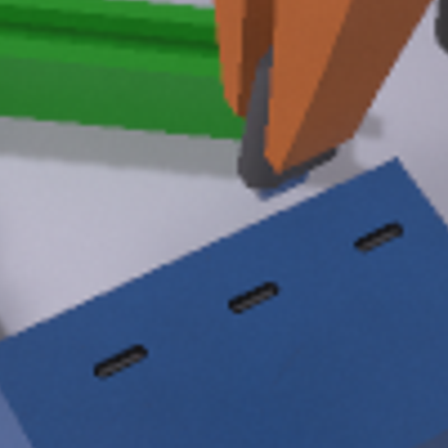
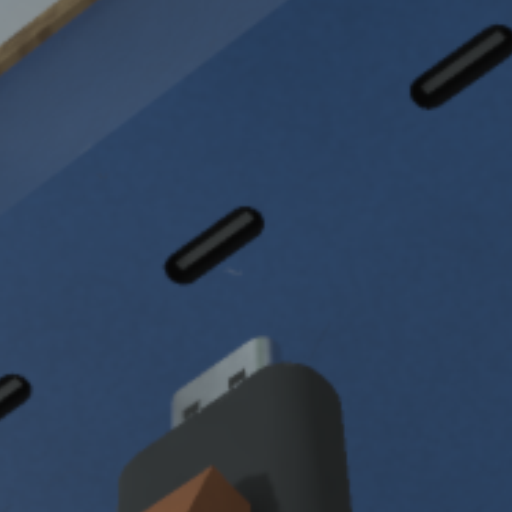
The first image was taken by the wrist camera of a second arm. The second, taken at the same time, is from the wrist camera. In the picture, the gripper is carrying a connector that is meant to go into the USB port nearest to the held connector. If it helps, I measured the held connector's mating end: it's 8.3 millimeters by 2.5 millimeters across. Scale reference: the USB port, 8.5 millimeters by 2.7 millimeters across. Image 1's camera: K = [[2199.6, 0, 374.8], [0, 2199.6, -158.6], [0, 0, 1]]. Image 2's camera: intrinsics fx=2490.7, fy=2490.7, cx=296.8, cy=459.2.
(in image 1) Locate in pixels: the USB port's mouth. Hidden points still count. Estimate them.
x=253, y=297
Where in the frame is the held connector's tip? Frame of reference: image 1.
x=281, y=185
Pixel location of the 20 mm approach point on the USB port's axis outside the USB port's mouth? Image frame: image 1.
x=263, y=221
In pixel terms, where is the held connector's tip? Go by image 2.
x=226, y=376
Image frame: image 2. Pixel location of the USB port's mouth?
x=213, y=245
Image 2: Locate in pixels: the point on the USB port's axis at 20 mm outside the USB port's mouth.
x=202, y=386
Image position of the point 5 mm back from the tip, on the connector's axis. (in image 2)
x=227, y=422
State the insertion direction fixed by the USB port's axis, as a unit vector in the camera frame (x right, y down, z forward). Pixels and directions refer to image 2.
[0.01, -0.53, 0.85]
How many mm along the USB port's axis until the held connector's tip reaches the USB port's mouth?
24.5 mm
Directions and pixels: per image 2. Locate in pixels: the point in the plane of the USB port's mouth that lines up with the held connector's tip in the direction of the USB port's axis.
x=237, y=203
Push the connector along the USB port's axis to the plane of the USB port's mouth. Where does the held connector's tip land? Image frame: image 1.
x=268, y=279
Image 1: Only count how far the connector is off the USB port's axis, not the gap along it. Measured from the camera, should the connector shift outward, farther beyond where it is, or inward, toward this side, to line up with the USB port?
Inward
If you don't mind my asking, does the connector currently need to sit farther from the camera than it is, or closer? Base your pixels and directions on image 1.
closer
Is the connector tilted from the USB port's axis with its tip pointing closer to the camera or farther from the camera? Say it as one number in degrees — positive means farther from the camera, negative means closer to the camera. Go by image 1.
4
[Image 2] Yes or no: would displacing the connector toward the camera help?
No
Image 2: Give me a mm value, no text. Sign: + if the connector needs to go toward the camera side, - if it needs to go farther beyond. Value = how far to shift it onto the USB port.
-3.5
